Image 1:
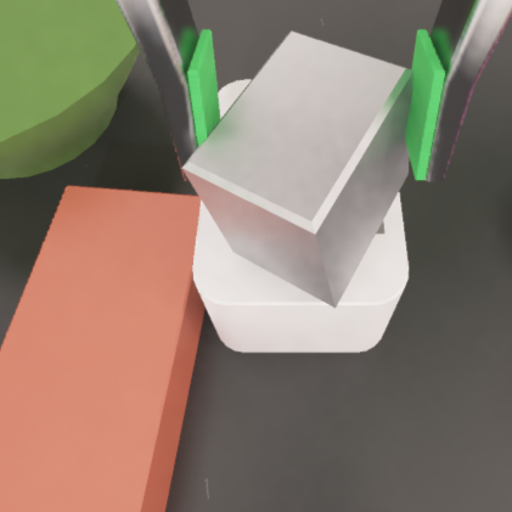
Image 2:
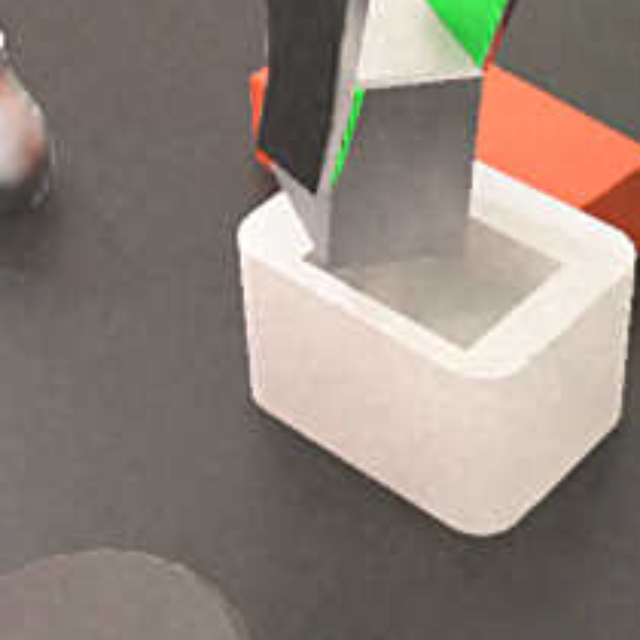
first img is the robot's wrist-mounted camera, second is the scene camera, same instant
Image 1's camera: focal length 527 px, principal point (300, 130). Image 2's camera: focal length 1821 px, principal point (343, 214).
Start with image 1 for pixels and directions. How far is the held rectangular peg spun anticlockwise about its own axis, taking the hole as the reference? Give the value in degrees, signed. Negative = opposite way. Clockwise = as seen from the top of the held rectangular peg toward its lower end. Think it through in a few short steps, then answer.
Across its lower end, its midline runs from (279, 193) to (370, 236)
Matched to the hole, that would run from (272, 217) to (375, 211)
So it's rolled about 31° clockwise
=> -31
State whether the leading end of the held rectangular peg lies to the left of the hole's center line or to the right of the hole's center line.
Right
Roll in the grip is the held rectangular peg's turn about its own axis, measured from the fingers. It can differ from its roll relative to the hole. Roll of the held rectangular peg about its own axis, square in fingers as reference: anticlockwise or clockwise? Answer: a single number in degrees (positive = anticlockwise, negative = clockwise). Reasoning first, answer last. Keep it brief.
Across its lower end, its midline runs from (279, 193) to (370, 236)
Square in the fingers, that would run from (272, 217) to (375, 211)
So it's rolled about 31° clockwise
=> -31
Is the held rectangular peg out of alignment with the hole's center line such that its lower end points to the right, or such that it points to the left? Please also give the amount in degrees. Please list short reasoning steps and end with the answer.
Lower end at (323, 214)
30 mm back along its center line: (308, 148)
If it were straight, that would be at (328, 147)
The difference has a component of 19.9 px to the left
At about 4.86 px/mm, that's 19.9 / 4.86 = 4.1 mm
Its top leans asin(4.1 / 30) = 8° that way, so its lower end points to the right
=> 8 degrees right
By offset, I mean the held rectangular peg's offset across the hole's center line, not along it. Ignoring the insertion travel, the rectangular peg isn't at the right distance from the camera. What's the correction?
Move it farther from the camera.
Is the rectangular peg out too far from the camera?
No
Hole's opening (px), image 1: (320, 163)
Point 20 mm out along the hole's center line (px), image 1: (322, 120)
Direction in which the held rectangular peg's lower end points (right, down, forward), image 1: [0.14, 0.58, 0.80]
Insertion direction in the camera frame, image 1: [0.00, 0.59, 0.81]
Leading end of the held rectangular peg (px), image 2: (364, 212)
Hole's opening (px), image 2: (432, 261)
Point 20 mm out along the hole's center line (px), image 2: (432, 183)
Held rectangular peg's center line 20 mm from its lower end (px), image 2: (370, 127)
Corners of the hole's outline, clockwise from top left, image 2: (300, 258), (401, 181), (565, 264), (465, 351)
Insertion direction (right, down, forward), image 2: [0.03, 0.77, 0.64]
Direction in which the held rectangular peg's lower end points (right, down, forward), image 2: [-0.06, 0.83, 0.55]
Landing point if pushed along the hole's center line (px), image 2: (364, 226)
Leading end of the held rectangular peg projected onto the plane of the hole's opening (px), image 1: (322, 221)
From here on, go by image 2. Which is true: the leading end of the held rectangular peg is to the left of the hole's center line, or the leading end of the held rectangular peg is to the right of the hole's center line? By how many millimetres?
13.5 mm left
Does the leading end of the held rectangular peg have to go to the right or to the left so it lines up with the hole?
Right
